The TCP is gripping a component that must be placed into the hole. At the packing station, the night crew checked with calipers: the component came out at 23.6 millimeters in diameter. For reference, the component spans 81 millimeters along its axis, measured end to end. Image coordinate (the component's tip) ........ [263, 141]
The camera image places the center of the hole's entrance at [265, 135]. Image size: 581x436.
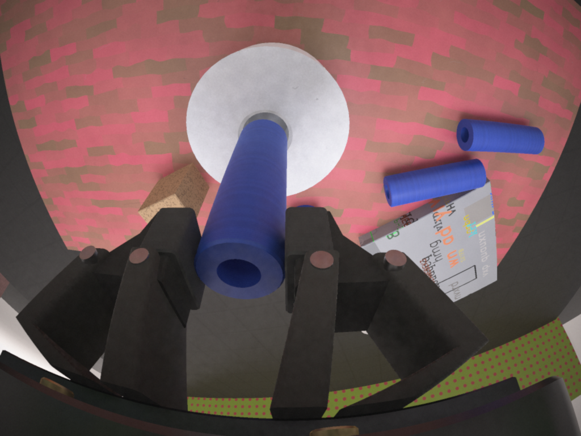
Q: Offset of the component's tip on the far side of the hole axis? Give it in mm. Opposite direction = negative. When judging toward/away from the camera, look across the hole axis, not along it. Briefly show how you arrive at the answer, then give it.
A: Leading end at [263, 141], hole at [265, 135]
Gap along the axis ≈ 8.7 mm
Pushed straight in, it lands at [264, 135]
Its miss has a component of 0.3 px towards the camera
Scale that way ≈ 1.78 px/mm
Offset = 0.3 / 1.78 = 0.2 mm
Answer: -0.2
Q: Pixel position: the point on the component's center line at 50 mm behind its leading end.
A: [251, 201]
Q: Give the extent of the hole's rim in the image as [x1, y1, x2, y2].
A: [241, 113, 288, 156]
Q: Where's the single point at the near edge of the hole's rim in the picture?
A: [269, 113]
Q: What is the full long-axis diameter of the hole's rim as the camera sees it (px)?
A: 47 px
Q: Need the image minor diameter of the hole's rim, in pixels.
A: 43 px
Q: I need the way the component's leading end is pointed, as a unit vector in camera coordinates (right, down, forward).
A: [-0.01, -0.64, 0.77]
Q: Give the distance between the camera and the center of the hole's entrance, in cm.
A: 14.5 cm
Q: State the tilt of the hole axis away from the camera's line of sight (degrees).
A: 22°
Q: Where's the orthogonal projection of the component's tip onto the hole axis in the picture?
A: [263, 142]
